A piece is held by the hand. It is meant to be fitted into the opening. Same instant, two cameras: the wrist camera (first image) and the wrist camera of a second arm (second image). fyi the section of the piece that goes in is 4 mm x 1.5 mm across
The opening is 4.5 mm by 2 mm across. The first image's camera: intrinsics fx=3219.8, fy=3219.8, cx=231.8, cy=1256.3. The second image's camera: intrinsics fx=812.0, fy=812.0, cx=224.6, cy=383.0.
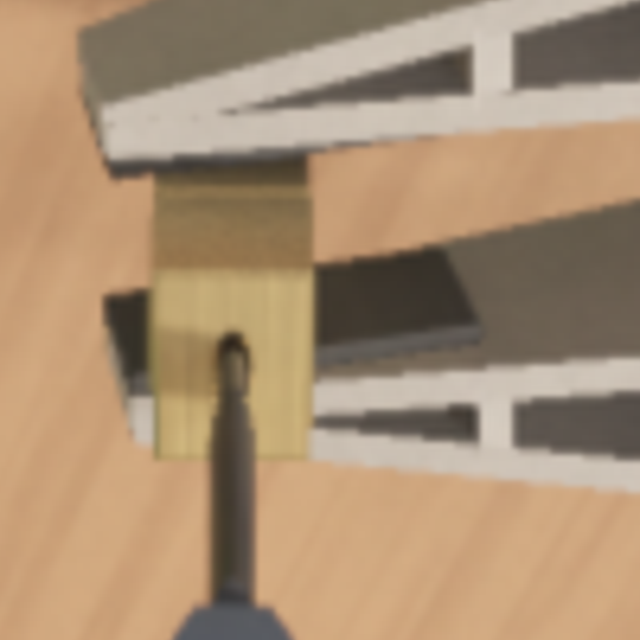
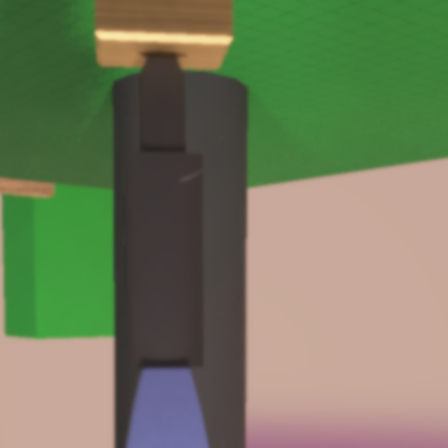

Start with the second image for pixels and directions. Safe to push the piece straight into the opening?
Yes. It's lined up and straight, so push it straight in.

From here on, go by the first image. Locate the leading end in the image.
(232, 372)

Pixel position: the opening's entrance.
(232, 369)

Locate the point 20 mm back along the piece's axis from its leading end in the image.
(232, 569)

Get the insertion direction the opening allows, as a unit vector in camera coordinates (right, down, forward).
[0.00, -0.68, 0.73]

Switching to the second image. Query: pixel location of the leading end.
(162, 59)

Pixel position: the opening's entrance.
(161, 55)

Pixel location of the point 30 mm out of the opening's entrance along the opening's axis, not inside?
(165, 400)

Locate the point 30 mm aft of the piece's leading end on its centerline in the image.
(165, 404)

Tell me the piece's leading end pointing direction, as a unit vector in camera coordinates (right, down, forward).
[0.00, -0.99, -0.11]

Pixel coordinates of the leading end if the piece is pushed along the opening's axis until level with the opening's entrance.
(161, 55)

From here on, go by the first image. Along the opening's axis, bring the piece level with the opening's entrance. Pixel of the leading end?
(232, 369)
